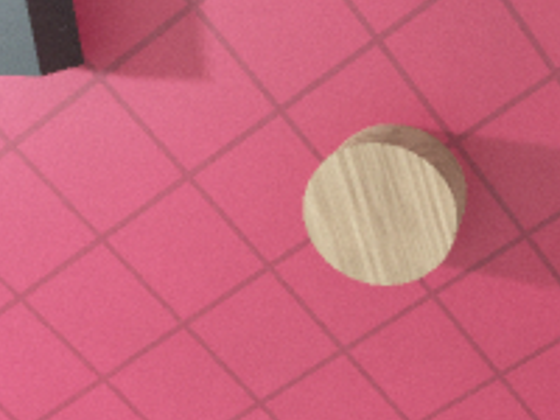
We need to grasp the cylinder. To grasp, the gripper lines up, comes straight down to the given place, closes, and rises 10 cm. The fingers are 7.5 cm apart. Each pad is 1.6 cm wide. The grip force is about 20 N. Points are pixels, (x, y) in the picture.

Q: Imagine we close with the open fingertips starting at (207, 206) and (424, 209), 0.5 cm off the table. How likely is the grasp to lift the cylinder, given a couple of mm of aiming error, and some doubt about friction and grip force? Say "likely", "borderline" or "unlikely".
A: unlikely
